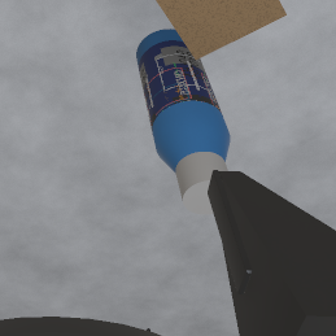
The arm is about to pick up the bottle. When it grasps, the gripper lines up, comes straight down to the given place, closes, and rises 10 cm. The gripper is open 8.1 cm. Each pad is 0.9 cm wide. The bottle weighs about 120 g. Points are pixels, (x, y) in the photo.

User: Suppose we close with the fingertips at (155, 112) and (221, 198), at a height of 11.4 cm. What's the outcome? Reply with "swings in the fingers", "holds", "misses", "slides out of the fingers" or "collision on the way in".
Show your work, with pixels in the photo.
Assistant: Way in: clear.
The fingers overlap it by 1.8 cm from their tips.
Width at the pads: 2.9 cm
Once gripped, the pads press on it head-on.
Weight: about 120 g
Center of mass: (181, 104), 0.0 cm horizontally from the middle of where it's gripped
The pads can hold that.
Answer: holds
